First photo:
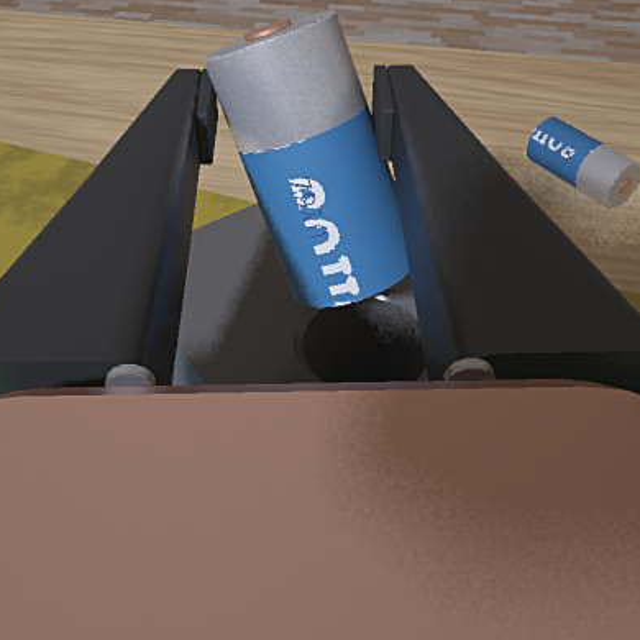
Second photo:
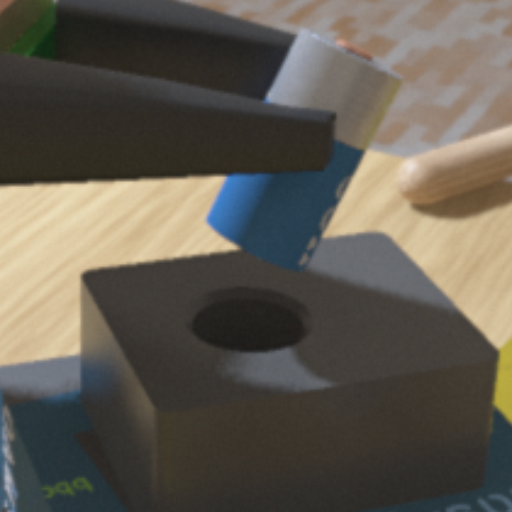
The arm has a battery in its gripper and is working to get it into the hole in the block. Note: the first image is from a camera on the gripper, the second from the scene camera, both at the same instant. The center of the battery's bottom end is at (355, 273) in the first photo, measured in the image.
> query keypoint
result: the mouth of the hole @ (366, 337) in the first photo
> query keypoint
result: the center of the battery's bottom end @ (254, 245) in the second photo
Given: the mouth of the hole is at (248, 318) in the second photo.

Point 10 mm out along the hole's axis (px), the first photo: (367, 303)
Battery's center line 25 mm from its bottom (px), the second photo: (303, 149)
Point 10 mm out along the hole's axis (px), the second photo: (250, 281)
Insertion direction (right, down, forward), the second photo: [-0.03, 0.91, 0.41]
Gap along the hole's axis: 18.2 mm
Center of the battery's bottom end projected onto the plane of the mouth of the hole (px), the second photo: (251, 313)
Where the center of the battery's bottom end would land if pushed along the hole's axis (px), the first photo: (353, 337)
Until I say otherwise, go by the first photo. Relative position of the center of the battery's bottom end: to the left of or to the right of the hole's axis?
Left
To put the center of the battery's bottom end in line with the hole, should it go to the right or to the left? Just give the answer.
Right
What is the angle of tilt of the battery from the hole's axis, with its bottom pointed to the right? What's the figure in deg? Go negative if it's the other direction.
+21
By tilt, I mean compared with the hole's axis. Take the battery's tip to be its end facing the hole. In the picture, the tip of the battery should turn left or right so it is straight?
left
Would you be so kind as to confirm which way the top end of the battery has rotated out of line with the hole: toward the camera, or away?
Away
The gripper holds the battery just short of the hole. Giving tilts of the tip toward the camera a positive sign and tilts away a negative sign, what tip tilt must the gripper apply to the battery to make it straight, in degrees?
-20°
